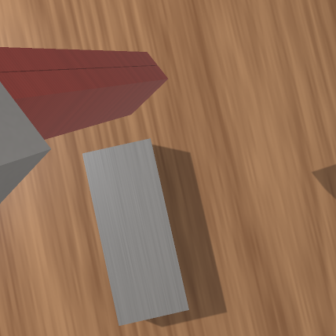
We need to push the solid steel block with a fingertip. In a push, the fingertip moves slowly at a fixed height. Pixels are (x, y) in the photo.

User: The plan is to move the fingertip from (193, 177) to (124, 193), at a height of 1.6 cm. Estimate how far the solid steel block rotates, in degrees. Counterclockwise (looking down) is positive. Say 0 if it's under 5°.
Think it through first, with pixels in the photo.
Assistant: In the photo, it goes mostly left.
The center of mass is at (136, 228).
The push's line passes above the center of mass.
Pushing left, above the center of mass, turns it counterclockwise.
Answer: 34
